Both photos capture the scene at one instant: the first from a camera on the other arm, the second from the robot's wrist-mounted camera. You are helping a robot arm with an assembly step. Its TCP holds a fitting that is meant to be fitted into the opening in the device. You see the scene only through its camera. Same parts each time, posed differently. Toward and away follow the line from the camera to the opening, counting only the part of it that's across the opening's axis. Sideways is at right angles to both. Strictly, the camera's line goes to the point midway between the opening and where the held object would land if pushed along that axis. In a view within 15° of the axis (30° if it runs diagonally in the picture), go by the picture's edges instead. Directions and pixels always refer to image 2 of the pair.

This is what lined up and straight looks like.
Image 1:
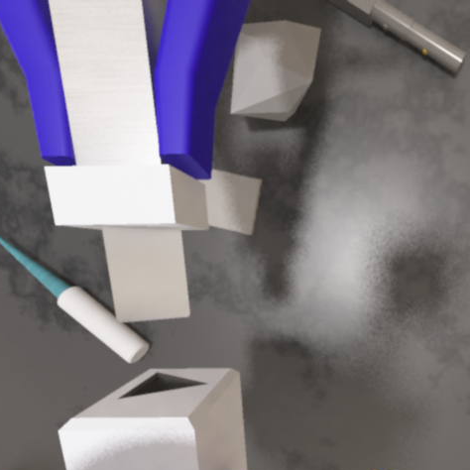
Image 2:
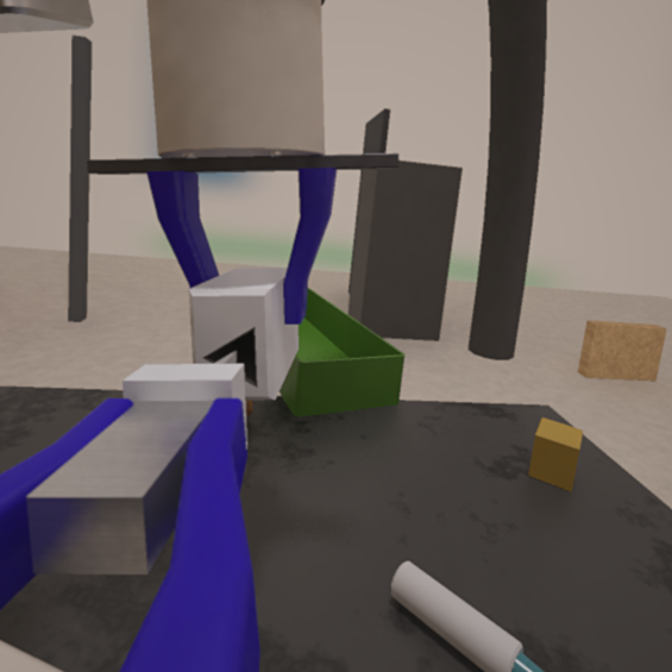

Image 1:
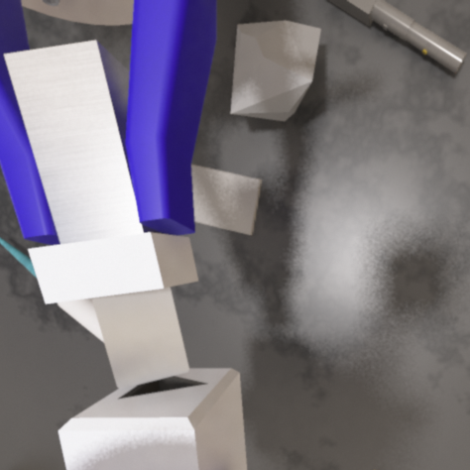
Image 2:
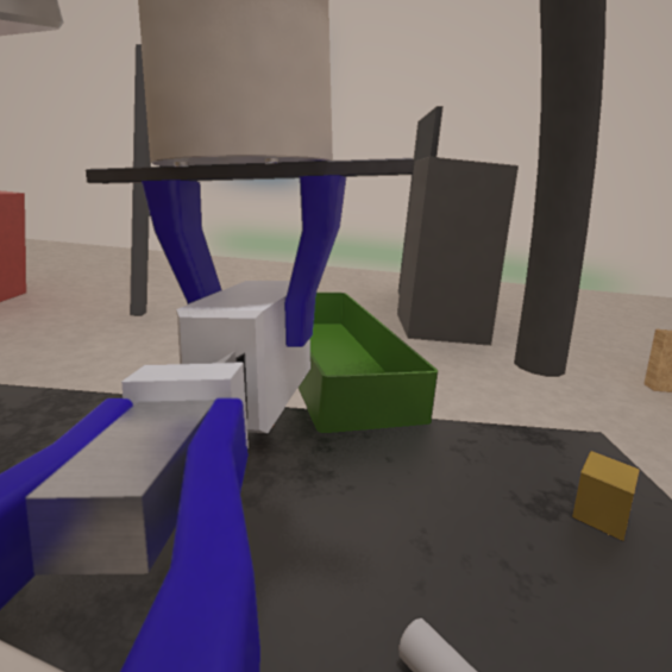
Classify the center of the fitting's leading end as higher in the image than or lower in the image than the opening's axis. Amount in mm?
Higher, 3.5 mm

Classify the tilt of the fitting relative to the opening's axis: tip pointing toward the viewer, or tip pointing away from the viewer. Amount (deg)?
Away, 5.0°
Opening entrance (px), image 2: (227, 385)
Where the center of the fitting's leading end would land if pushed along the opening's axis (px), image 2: (226, 372)

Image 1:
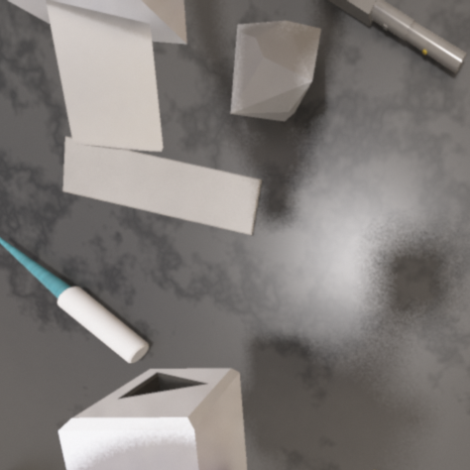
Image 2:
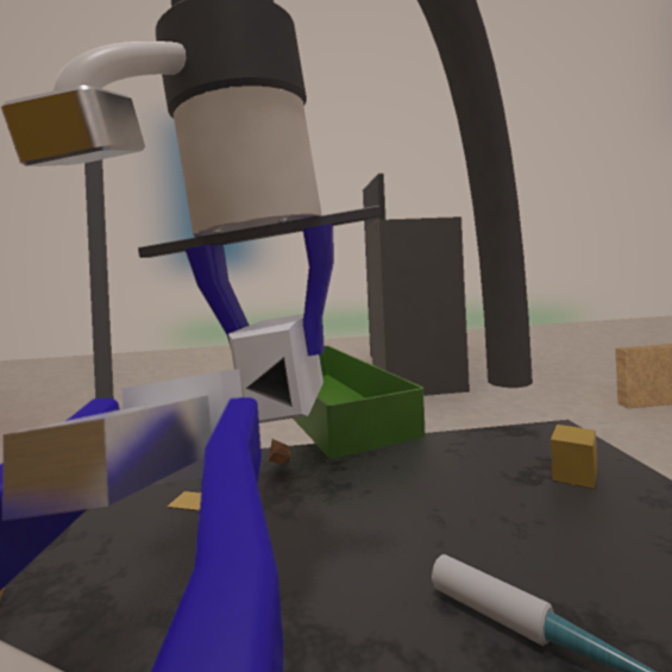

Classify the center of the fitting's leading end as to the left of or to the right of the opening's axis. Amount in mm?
Left, 1.0 mm

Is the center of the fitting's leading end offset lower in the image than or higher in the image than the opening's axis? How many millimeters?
Higher, 5.8 mm

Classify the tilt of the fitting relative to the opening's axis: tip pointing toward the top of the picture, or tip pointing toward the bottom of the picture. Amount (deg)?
Down, 8.9°
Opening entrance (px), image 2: (273, 383)
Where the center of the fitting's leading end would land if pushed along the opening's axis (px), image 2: (271, 371)

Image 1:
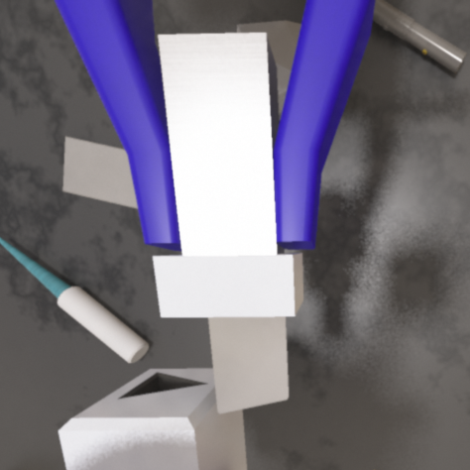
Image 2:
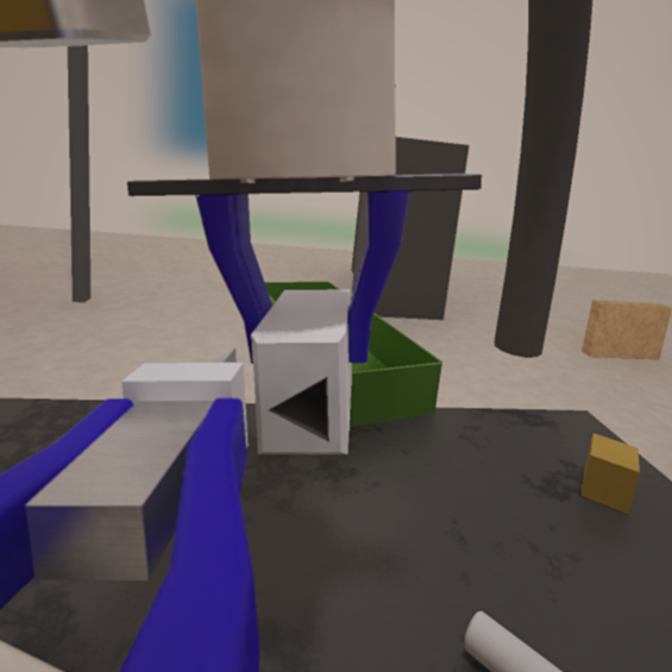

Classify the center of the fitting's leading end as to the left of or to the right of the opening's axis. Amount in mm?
Left, 31.6 mm

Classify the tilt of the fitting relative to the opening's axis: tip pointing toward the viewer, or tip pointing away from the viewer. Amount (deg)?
Away, 0.8°
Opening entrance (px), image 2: (308, 409)
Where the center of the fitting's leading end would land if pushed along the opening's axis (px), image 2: (222, 372)
